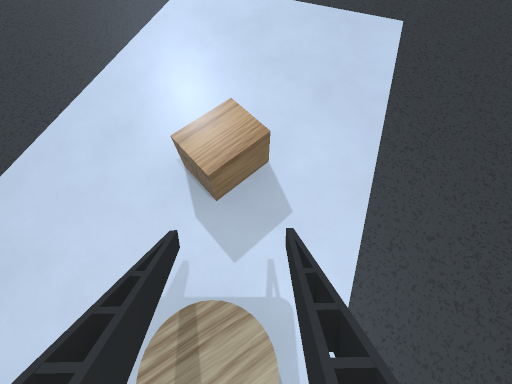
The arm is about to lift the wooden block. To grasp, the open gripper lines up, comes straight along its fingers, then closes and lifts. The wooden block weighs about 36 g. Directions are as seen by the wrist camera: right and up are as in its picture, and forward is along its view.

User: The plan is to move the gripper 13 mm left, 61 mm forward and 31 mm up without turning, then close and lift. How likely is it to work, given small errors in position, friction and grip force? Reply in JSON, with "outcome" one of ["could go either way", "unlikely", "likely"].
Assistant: {"outcome": "unlikely"}

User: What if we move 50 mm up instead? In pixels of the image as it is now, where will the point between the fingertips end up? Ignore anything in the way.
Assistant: (232, 113)

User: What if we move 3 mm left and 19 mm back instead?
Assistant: (217, 248)

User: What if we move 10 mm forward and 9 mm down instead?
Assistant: (234, 253)
